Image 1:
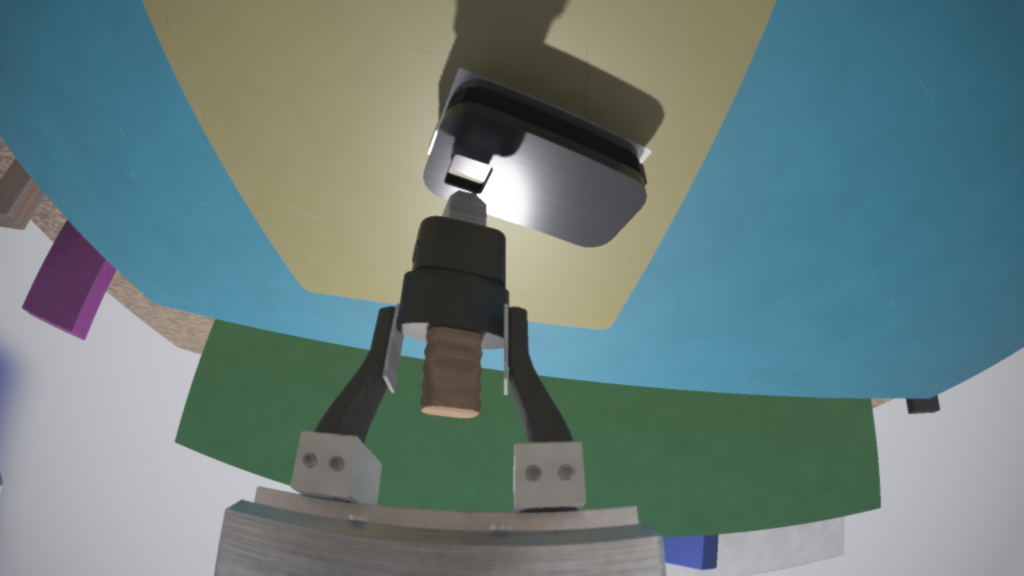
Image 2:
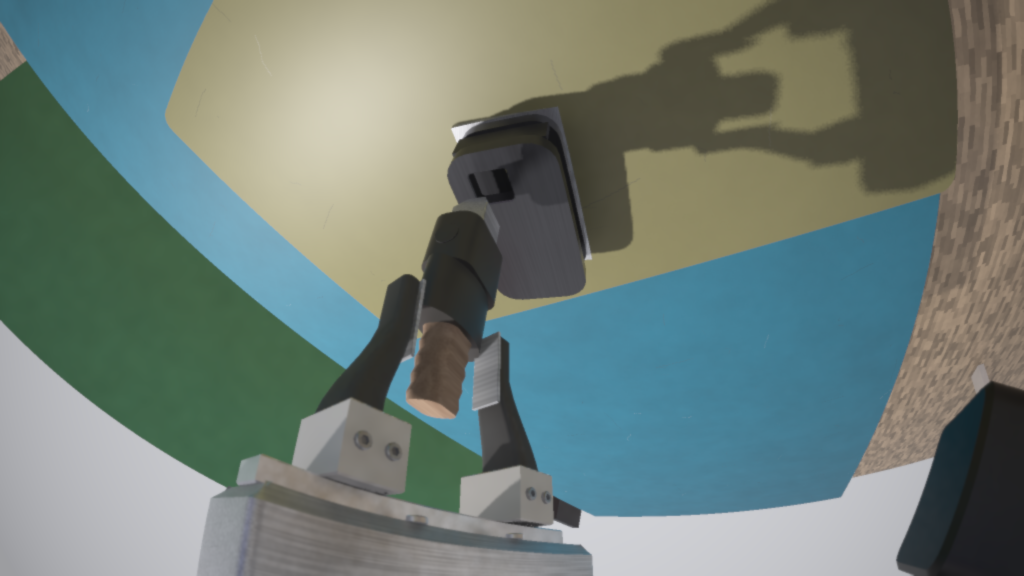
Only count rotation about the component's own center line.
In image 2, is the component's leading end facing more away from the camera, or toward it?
Away
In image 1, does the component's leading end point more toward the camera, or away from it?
Away
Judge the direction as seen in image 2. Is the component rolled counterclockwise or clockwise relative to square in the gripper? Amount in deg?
Clockwise, 21°
